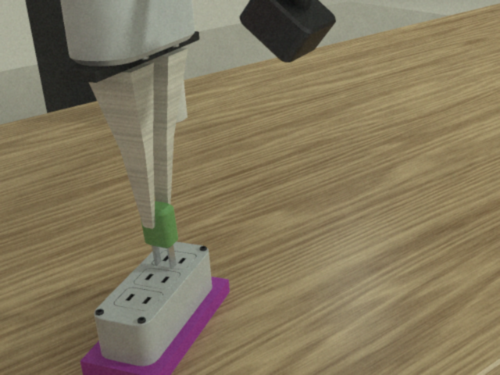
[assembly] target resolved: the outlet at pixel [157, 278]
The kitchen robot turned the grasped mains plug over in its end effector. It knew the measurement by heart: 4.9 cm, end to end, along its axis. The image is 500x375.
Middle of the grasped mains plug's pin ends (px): (165, 265)
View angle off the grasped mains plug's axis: 58°
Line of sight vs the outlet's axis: 58°
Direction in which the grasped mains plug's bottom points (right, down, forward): [0.08, 0.89, 0.45]
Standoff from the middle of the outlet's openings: 1.7 mm
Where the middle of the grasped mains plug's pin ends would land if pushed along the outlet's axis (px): (166, 267)
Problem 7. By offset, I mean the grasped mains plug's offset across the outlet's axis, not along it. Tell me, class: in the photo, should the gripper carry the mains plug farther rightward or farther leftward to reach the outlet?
It should carry it farther leftward.
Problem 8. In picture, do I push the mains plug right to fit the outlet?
No
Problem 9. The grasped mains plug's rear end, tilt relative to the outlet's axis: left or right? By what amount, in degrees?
Left, 2°
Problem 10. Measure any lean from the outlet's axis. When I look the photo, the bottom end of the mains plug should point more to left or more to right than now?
left
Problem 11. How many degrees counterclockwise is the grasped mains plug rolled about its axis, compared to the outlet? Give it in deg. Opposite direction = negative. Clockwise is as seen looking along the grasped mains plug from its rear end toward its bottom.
-5
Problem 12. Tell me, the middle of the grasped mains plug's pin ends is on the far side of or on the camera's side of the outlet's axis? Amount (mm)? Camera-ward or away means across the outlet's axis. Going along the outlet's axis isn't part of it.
Far side, 12.5 mm
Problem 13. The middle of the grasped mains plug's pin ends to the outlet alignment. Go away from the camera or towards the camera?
Towards
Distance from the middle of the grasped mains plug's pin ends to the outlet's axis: 14.4 mm
